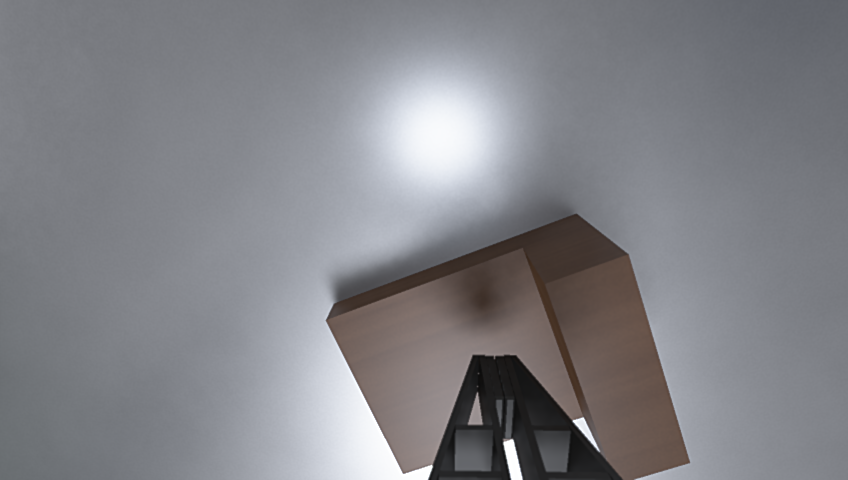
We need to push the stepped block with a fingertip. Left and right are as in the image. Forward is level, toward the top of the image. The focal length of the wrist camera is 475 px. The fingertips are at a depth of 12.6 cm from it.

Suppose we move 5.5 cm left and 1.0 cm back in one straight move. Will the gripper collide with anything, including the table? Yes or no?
No

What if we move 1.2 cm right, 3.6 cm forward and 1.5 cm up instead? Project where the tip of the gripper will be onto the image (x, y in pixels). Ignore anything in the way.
(566, 264)
